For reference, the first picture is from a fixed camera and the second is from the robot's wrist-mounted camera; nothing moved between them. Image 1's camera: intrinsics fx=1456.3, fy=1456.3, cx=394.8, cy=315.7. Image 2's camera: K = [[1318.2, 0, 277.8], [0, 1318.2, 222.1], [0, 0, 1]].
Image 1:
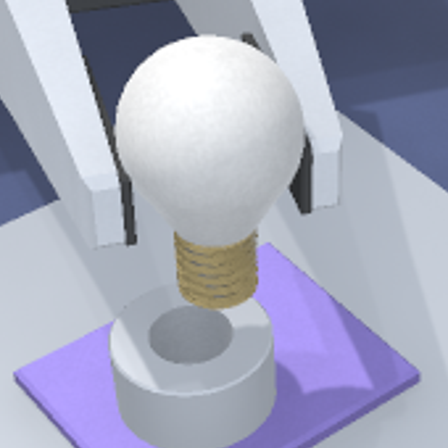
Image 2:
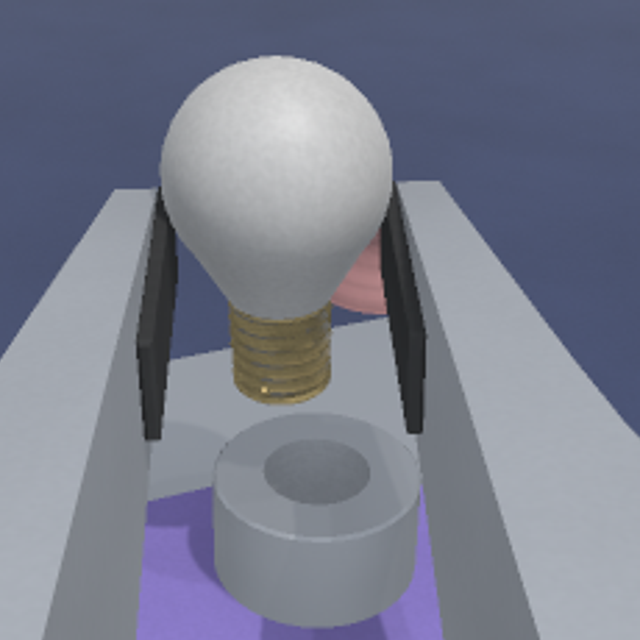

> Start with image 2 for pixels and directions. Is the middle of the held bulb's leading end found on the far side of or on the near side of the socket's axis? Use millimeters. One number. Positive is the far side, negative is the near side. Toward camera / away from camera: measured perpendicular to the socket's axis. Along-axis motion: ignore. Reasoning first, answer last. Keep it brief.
Image 2: bottom at [282, 378], socket at [316, 470]
Image 1: bottom at [218, 284], socket at [190, 334]
Let g be the gap along the axis, d the offset away from image 2's camera, and s the offset to the right in image 2
s ≈ -4.4 mm
In image 2 it looks 10.6 mm out along the axis: 0.8 g + 0.6 d + 0.01 s = 10.6
In image 1 it looks 6.7 mm out along the axis: 0.72 g - 0.69 d - 0.09 s = 6.7
Solving: g = 11.3 mm, d = 2.7 mm
So: +2.7
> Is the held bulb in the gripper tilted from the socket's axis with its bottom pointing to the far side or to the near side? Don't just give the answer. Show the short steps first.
If it were straight, the held bulb would be seen about 57° from end-on
It's seen about 55° from end-on
Its upper end leans 57 - 55 = 2° to the near side, so its bottom points to the far side
So: Far side
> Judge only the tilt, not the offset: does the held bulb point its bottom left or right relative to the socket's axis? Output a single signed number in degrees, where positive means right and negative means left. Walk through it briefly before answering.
Bottom at [282, 378]
30 mm back along its center line: [275, 147]
If it were straight, that would be at [285, 144]
The difference has a component of 9.2 px left
At about 9.29 px/mm, that's 9.2 / 9.29 = 1.0 mm
Its upper end leans asin(1.0 / 30) = 2° that way, so its bottom points right
So: +2
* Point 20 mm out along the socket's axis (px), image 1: [180, 234]
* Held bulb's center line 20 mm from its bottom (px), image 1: [212, 173]
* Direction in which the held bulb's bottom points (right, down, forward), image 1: [-0.04, 0.75, 0.66]
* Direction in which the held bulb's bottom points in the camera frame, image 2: [0.02, 0.88, 0.47]
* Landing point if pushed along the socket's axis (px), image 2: [281, 456]
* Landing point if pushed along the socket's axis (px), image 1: [222, 340]
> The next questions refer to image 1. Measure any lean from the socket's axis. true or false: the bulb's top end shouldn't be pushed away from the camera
true
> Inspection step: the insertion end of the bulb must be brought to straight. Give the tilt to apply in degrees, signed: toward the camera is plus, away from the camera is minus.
-2°
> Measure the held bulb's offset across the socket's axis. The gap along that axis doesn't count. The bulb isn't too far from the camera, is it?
No, it isn't.
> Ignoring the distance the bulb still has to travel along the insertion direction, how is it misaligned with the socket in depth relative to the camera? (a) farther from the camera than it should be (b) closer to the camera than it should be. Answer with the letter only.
b
